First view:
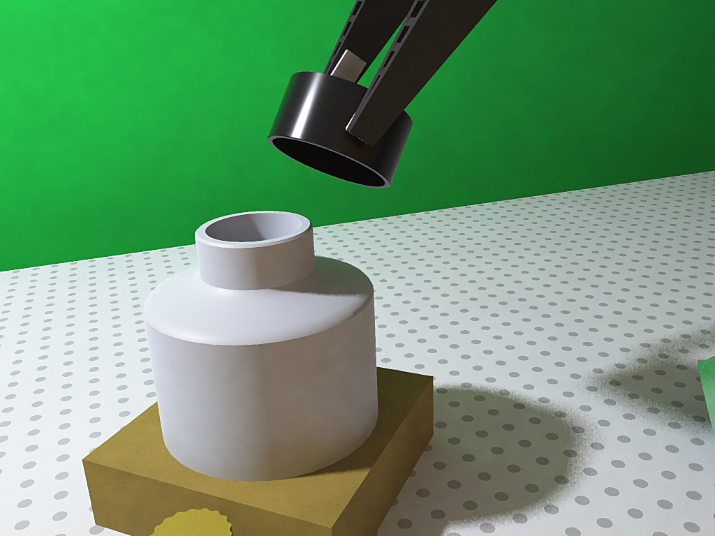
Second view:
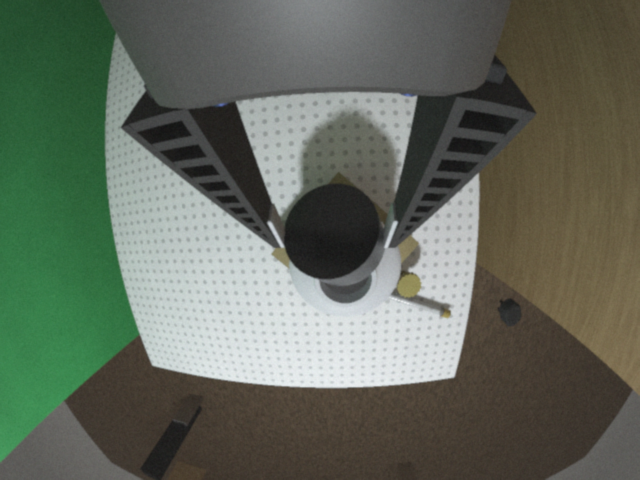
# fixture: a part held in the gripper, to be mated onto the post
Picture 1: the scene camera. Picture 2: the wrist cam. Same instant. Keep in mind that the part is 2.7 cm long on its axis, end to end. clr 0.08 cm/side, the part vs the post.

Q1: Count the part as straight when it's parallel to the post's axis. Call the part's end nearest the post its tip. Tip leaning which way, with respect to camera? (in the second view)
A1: Away from the camera.
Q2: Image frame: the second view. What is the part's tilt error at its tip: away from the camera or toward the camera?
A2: The tip is off by 30° away from the camera.
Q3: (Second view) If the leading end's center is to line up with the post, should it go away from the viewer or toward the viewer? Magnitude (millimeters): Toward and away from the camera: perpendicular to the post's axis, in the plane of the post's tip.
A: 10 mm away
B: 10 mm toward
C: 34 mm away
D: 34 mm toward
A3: C
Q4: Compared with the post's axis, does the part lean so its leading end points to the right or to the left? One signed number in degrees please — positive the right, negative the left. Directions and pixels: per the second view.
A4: 15
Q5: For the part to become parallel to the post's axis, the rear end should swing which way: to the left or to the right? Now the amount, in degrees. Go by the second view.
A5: right, 15 degrees
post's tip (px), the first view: (253, 226)
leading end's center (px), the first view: (328, 163)
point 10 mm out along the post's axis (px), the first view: (251, 203)
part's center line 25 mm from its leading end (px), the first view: (349, 108)
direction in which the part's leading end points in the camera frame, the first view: [-0.35, 0.94, -0.07]
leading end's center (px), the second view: (342, 242)
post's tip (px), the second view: (345, 279)
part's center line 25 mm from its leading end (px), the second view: (330, 230)
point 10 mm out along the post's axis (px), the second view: (345, 284)
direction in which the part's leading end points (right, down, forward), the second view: [0.35, 0.28, 0.89]
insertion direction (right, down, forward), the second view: [0.09, -0.22, 0.97]
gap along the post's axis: 23 mm
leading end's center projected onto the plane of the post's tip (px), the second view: (342, 235)
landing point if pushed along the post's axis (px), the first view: (331, 215)
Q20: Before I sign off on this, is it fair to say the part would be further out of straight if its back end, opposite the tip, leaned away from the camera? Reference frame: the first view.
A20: Yes
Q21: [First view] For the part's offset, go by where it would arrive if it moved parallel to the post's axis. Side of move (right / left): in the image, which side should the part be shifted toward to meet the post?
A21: Left
